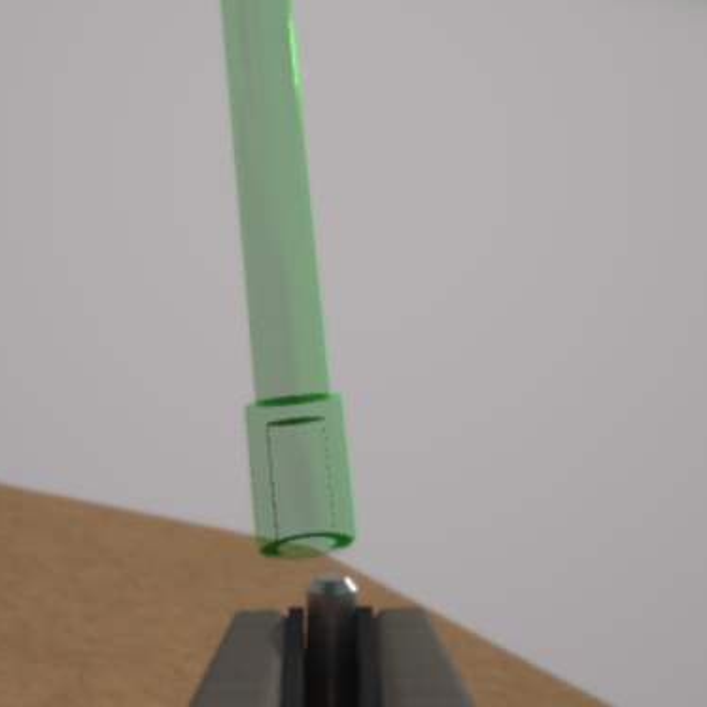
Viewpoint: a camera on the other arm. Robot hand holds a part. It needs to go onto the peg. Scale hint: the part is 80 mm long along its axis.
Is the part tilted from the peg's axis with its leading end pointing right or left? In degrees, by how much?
Right, 6.2 degrees
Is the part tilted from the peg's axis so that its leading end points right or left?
Right
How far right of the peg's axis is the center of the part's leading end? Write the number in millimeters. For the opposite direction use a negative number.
-2.4
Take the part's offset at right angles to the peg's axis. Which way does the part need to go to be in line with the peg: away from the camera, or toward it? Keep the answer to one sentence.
It needs to go away from the camera.
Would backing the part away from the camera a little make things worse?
No
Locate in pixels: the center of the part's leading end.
[306, 545]
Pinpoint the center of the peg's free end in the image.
[331, 577]
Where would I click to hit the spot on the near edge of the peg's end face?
[331, 581]
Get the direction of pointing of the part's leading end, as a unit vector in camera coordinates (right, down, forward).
[0.11, 0.98, -0.16]
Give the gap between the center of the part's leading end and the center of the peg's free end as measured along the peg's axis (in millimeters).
4.3 mm
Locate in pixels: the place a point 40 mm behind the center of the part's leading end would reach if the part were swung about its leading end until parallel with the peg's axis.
[310, 122]
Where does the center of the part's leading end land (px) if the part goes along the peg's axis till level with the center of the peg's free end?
[306, 596]
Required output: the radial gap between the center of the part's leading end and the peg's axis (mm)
6.8 mm
